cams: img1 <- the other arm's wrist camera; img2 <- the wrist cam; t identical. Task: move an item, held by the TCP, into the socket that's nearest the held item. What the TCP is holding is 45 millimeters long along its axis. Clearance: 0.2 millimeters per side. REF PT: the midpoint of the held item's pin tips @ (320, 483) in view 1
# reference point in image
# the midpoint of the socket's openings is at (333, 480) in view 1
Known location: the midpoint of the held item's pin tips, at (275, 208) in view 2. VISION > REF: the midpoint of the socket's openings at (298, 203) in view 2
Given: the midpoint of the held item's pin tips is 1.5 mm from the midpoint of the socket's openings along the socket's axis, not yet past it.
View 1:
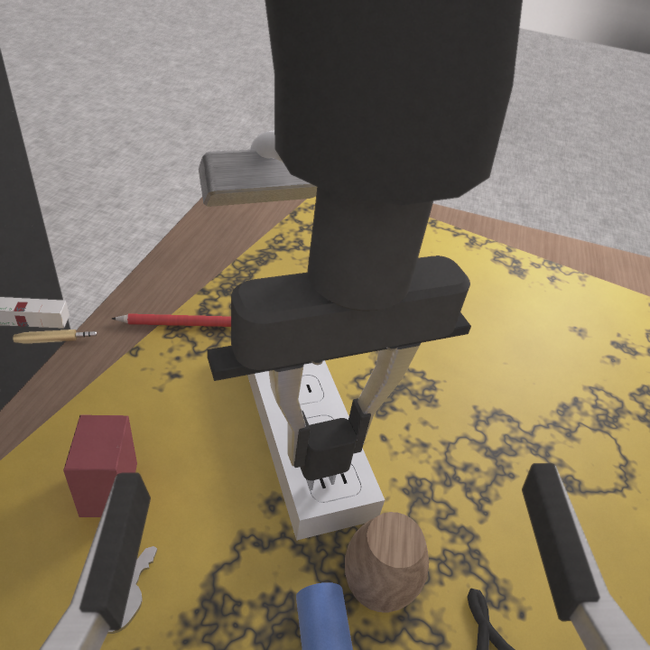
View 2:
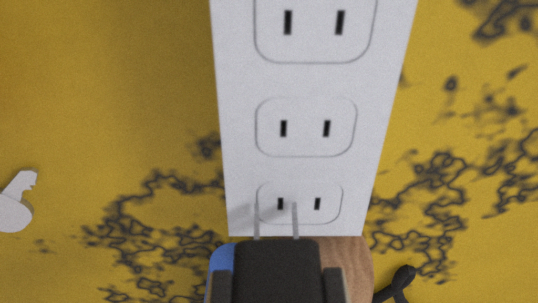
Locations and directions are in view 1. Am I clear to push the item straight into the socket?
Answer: Not yet. Turn the item 2.1 degrees clockwise, as seen from its rear end. Move the item 6.9 mm to the right and 4.2 mm away from the viewer. Then guide it straight in.
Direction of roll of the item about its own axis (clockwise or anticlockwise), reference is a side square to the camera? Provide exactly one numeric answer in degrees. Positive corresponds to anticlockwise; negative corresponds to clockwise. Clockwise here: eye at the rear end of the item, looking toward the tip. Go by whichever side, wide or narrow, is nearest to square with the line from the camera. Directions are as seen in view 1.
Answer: 29.5
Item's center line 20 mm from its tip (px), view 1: (324, 462)
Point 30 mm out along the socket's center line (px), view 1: (340, 449)
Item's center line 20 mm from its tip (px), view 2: (276, 258)
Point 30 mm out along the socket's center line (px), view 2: (304, 281)
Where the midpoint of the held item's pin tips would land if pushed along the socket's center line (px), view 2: (275, 204)
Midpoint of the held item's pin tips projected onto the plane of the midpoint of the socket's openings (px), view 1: (319, 484)
